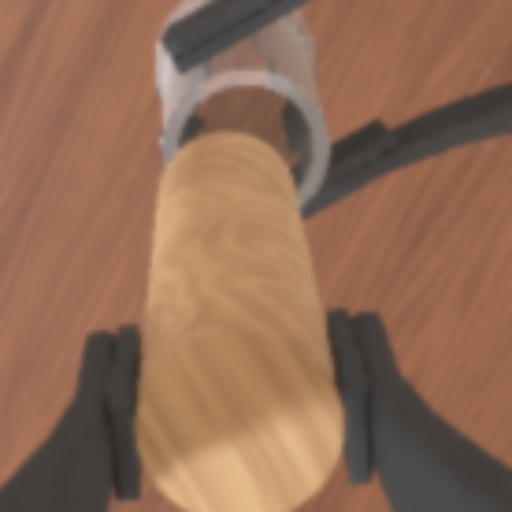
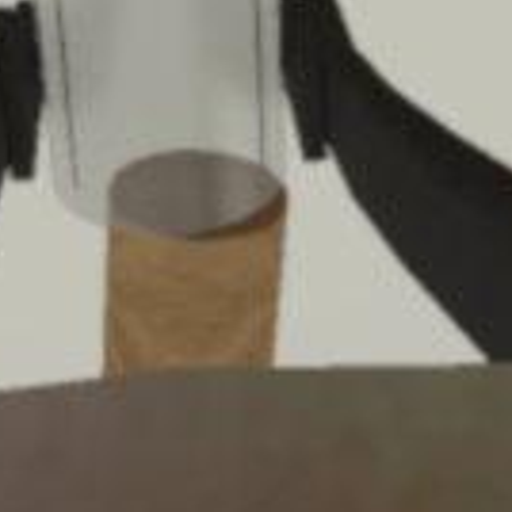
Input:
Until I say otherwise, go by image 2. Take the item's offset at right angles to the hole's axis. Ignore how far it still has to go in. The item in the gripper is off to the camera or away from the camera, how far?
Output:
Away from the camera, 5 mm.
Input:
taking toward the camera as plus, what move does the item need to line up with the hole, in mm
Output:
+5 mm
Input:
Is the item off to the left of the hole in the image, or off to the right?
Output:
It's off to the right.
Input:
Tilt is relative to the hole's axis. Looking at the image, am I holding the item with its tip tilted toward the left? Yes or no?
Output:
No
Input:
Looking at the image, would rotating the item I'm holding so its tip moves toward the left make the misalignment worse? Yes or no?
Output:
No
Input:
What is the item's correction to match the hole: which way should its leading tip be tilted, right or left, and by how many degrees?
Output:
Left, 6 degrees
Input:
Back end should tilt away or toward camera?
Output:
away
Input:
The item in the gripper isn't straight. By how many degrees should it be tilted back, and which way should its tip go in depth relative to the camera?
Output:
2°, tip toward the camera
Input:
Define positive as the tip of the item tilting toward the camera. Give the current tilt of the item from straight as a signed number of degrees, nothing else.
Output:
-2
